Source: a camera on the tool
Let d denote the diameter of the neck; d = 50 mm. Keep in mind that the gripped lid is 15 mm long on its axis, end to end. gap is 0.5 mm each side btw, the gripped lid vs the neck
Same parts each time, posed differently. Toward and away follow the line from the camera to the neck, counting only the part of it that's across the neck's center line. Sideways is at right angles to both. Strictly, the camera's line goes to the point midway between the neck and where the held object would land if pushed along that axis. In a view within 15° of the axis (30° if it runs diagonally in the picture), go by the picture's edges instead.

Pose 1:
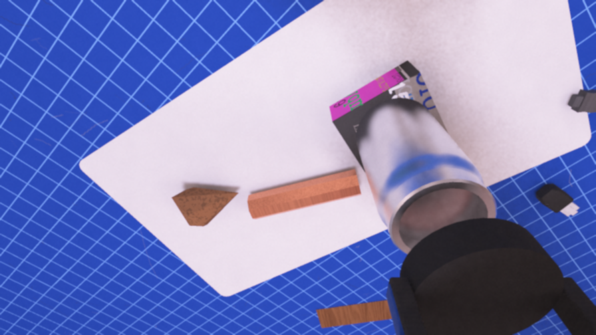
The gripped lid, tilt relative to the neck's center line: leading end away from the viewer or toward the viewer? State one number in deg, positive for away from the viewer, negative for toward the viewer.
0
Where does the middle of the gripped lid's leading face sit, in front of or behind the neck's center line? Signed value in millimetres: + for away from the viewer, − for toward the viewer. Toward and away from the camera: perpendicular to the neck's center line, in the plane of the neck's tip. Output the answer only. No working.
0
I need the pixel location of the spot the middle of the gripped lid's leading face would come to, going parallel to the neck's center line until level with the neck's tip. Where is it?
[442, 223]

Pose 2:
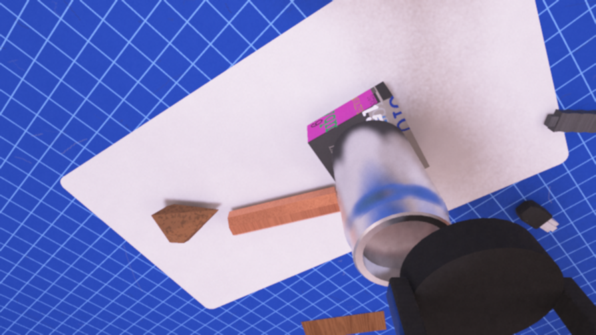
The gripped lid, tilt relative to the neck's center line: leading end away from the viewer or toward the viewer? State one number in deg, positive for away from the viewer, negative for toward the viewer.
0
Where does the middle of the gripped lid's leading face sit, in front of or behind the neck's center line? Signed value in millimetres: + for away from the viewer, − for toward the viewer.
-4
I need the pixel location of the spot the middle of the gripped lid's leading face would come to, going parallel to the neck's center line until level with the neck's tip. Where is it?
[447, 233]

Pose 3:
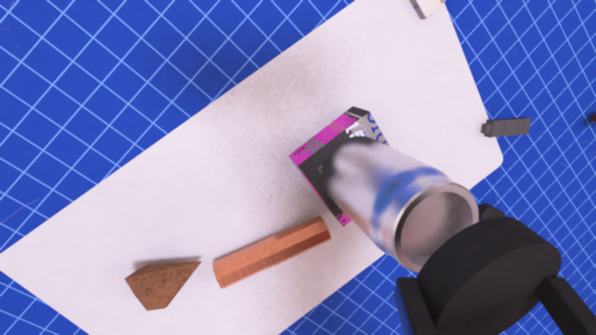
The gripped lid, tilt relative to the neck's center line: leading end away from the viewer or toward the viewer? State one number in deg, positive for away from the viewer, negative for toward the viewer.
-10
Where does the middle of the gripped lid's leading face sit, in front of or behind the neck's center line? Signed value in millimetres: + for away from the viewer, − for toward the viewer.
-7
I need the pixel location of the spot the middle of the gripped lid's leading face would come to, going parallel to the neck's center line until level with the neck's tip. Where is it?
[422, 233]

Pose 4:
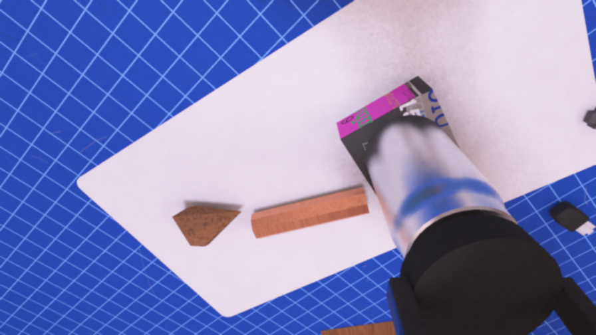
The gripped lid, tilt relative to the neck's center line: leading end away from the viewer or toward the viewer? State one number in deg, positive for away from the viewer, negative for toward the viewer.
6
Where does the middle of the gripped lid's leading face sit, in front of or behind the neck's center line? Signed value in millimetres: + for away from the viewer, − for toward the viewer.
-4
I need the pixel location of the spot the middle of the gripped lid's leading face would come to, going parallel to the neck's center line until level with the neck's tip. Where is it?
[454, 249]

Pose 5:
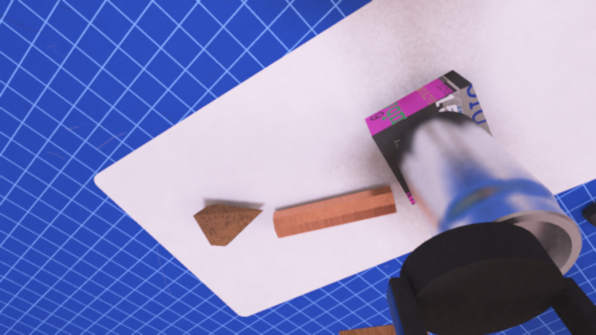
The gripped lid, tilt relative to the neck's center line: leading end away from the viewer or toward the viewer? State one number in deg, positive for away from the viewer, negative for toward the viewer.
-7
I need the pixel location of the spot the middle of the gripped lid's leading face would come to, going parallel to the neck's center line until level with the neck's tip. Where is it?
[463, 259]

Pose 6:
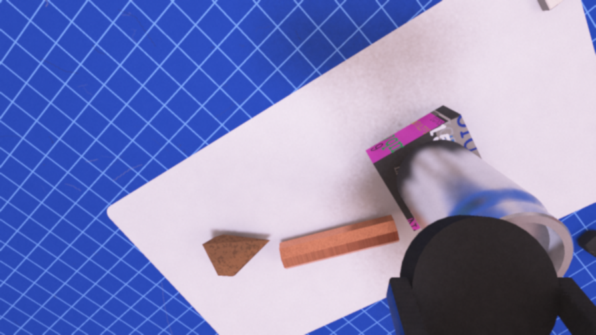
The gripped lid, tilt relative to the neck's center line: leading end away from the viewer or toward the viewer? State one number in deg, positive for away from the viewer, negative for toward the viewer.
21
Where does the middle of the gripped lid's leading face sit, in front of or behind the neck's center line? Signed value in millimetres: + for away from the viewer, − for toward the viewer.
-19
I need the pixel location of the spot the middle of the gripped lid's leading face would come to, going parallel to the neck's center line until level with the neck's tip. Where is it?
[452, 262]

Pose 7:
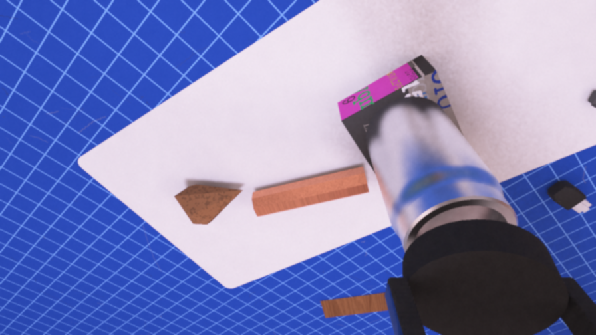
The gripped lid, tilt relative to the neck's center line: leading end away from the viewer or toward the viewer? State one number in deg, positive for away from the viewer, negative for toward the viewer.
7
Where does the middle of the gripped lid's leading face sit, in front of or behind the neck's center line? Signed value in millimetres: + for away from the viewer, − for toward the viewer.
-4
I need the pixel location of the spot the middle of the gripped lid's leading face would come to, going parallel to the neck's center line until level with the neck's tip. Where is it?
[455, 235]

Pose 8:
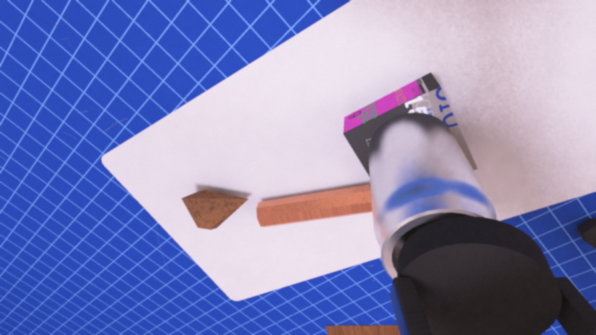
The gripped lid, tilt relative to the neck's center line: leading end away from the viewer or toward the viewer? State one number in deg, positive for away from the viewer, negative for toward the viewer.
4
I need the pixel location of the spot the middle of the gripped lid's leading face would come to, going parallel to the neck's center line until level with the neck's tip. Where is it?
[463, 259]
